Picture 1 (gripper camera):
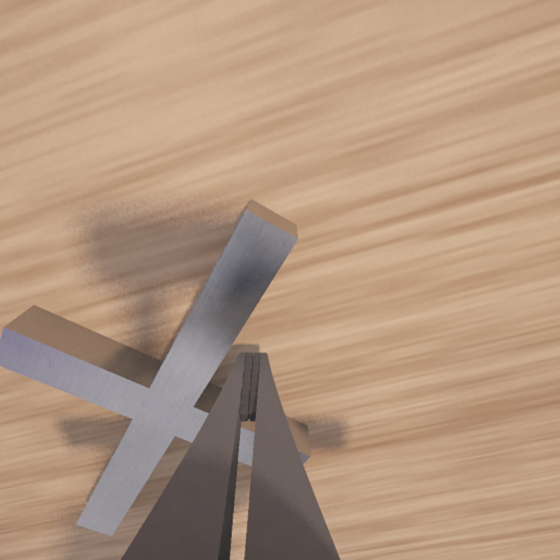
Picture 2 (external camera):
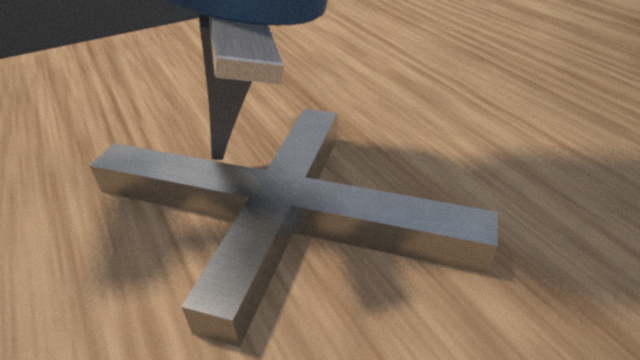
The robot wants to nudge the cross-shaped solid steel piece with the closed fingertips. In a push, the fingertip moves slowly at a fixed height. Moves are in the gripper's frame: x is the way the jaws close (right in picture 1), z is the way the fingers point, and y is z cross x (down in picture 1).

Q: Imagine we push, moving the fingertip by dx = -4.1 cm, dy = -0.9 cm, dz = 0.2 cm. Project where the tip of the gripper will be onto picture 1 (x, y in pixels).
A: (130, 333)

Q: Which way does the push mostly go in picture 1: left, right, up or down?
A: left

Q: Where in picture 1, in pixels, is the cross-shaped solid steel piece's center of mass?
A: (168, 398)

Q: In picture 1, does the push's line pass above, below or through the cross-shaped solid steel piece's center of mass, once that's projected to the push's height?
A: Above it

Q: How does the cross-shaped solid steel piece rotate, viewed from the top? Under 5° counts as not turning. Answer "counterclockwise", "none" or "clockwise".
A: counterclockwise

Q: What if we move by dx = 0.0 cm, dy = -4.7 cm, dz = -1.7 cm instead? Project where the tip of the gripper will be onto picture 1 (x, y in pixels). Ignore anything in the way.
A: (238, 279)

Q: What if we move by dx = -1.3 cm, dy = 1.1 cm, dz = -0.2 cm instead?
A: (220, 377)
